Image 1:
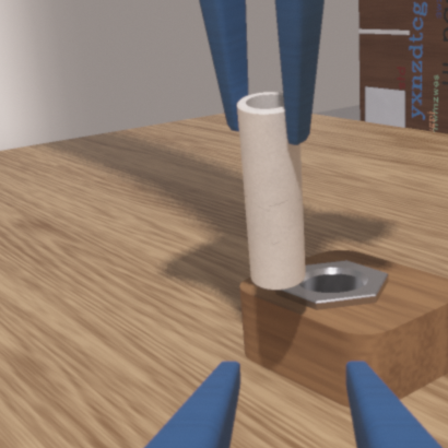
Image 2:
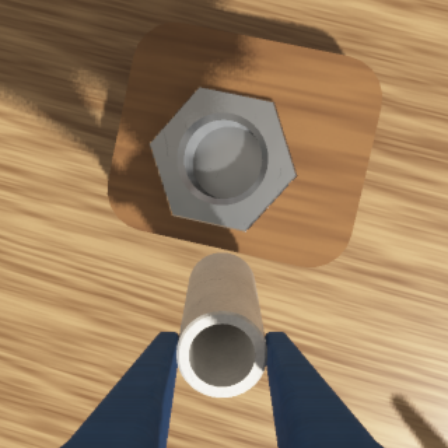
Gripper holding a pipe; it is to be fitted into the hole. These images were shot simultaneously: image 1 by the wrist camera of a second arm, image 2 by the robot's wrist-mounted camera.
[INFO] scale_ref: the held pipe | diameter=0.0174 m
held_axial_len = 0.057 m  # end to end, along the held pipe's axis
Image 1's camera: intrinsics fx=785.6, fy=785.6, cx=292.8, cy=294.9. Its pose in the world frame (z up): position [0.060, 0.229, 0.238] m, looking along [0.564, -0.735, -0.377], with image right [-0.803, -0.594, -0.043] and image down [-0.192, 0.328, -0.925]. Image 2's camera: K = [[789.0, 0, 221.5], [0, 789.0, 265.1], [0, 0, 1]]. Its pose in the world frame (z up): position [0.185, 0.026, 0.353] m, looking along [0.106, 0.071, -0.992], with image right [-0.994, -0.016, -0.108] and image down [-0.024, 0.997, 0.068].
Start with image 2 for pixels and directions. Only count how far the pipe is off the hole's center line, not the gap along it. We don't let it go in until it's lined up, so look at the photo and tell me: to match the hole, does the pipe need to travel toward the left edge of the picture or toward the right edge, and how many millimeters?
Toward the left edge, 1.4 mm
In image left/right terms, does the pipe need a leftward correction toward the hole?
Yes
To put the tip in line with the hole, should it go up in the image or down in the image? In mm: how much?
33.5 mm up
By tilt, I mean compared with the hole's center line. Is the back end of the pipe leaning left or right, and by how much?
Right, 6°
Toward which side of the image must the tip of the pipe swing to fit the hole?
Right
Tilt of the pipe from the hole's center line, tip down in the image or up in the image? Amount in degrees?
8° up
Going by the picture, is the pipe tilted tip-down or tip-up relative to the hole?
tip-up
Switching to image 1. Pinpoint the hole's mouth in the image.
(332, 279)
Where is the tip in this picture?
(278, 275)
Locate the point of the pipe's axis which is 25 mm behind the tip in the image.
(274, 204)
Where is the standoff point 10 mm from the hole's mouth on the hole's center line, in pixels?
(331, 253)
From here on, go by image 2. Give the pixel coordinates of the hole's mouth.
(222, 159)
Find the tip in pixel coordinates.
(222, 285)
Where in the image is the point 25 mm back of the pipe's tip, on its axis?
(222, 310)
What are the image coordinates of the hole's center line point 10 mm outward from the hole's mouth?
(218, 156)
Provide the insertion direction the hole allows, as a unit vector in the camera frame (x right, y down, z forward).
[0.11, -0.07, 0.99]
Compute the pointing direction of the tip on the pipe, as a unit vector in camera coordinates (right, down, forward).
[0.00, -0.21, 0.98]
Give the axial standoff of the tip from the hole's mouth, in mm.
13.3
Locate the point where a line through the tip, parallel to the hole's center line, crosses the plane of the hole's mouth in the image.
(227, 280)
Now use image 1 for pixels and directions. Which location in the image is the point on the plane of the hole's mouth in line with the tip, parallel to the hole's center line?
(280, 313)
